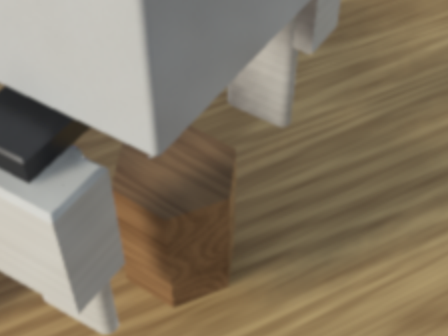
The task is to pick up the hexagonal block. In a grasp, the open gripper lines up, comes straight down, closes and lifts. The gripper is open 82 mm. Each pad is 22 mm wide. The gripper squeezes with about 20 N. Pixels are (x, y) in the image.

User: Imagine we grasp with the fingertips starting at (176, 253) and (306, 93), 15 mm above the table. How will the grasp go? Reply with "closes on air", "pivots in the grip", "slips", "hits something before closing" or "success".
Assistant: hits something before closing
